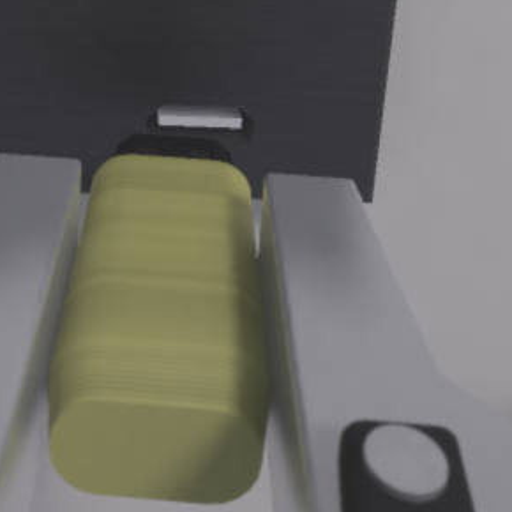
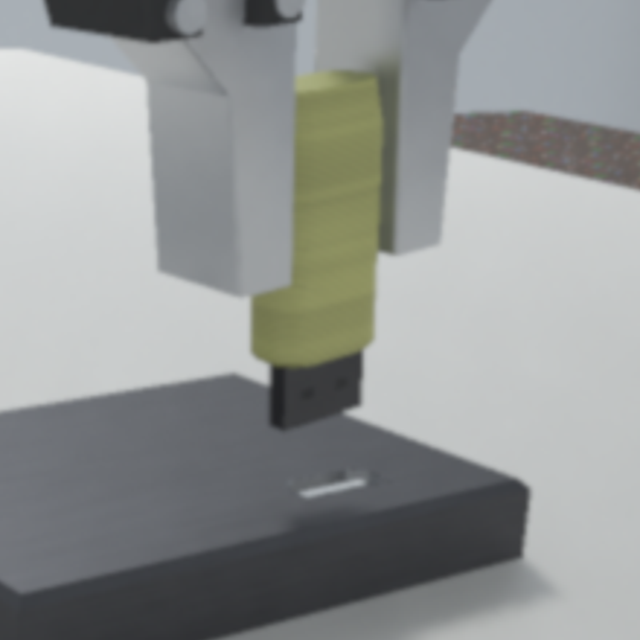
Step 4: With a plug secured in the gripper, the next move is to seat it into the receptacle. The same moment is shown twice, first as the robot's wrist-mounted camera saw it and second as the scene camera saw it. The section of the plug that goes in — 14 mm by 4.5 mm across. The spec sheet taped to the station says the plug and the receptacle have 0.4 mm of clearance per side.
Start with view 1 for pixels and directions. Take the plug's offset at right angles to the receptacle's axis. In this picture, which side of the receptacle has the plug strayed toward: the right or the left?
It has strayed toward the left.

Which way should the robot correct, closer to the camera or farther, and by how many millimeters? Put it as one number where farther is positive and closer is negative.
+2.0 mm

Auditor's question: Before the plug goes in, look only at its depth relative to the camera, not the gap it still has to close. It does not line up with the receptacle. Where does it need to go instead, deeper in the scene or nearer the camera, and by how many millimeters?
Deeper in the scene, 2.0 mm

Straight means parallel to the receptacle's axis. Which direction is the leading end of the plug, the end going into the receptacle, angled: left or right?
right
